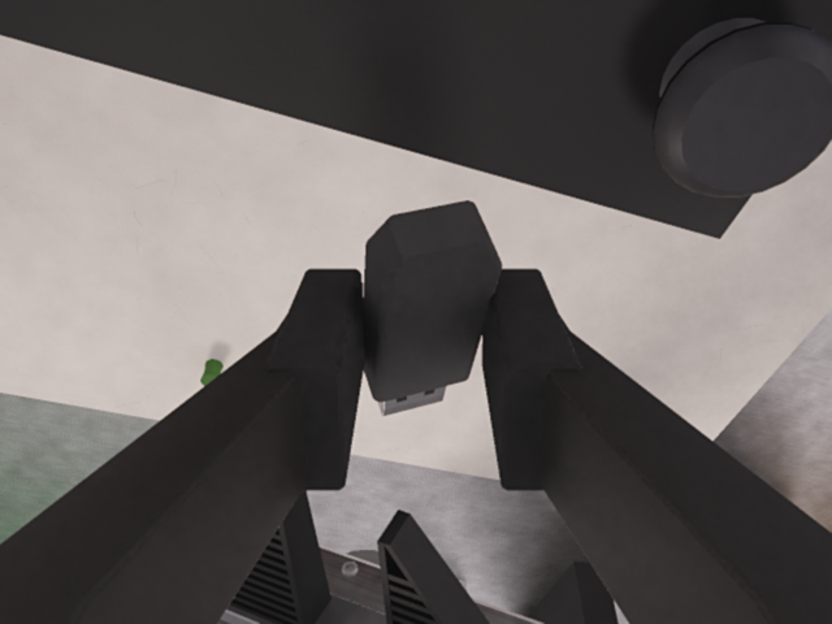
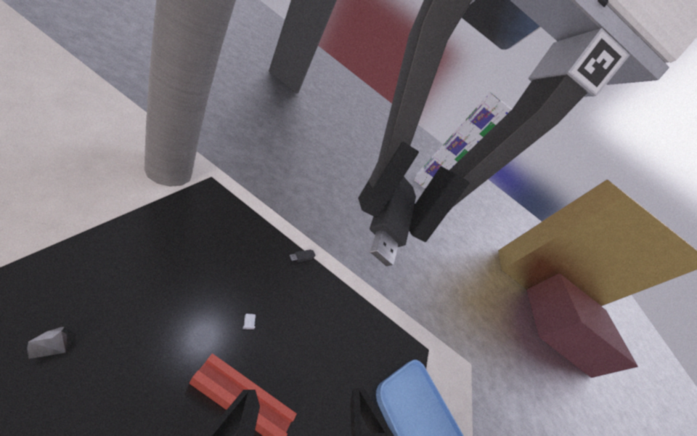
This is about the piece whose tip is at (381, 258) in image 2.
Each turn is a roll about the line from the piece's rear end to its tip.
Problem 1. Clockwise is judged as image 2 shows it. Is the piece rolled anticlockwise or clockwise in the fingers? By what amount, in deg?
18° clockwise

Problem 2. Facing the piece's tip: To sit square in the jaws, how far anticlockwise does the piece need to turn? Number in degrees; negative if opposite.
18

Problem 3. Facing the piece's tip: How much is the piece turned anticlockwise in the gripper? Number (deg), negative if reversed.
-18

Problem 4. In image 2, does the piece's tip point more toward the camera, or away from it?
toward
